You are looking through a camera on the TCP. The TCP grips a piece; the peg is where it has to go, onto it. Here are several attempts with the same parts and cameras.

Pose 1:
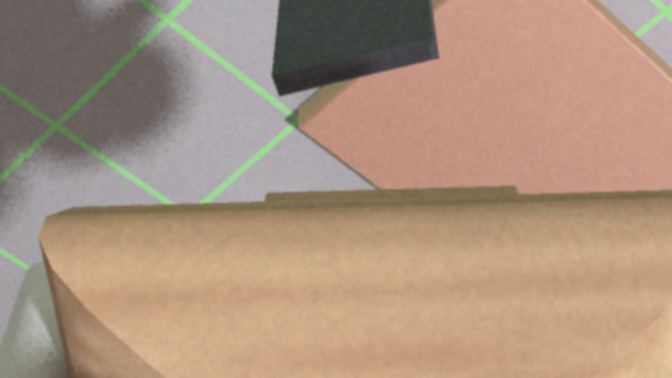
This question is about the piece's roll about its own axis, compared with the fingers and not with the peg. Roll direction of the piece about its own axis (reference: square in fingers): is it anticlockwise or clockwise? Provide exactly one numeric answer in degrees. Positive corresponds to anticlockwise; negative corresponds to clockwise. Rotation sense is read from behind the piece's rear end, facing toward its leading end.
0

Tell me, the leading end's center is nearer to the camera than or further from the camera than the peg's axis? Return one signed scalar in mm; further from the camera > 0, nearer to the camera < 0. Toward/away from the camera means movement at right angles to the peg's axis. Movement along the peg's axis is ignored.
-1.8

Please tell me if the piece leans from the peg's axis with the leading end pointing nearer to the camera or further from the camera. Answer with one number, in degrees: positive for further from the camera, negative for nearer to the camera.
1
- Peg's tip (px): x=355, y=70

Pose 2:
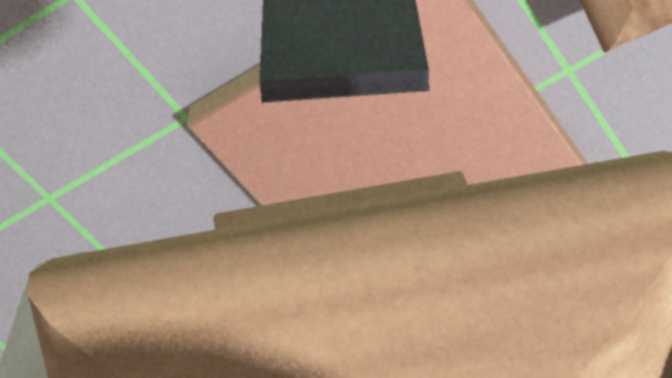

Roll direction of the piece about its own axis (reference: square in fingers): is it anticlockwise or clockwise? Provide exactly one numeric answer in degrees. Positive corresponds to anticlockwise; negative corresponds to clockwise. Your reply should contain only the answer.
0

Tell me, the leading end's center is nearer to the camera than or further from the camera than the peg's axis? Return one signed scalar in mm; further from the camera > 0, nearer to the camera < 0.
-2.8

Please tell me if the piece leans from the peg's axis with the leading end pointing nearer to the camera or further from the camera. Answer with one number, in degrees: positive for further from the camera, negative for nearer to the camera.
0
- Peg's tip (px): x=345, y=90

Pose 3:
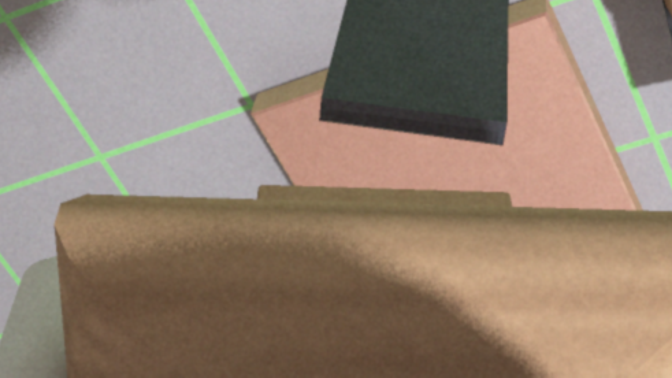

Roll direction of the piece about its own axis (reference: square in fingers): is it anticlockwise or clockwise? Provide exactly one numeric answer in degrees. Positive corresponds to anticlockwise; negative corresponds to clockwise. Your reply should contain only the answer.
-6

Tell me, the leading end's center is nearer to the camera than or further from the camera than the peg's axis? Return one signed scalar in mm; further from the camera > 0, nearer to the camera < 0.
1.7
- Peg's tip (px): x=411, y=126
